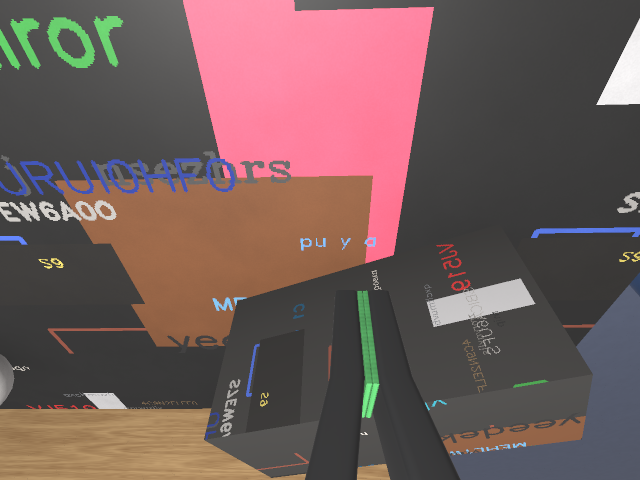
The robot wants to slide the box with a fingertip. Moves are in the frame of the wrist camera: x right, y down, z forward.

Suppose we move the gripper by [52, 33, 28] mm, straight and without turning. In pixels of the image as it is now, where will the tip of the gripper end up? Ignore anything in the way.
[480, 377]

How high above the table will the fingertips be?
79 mm

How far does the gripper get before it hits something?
About 54 mm

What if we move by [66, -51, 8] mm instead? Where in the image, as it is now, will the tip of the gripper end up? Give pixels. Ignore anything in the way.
[550, 154]

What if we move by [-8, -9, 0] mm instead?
[334, 282]

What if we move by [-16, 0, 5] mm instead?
[310, 306]

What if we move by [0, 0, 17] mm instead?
[354, 300]

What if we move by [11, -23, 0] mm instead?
[393, 237]

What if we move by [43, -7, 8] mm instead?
[482, 284]

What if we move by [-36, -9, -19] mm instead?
[230, 291]
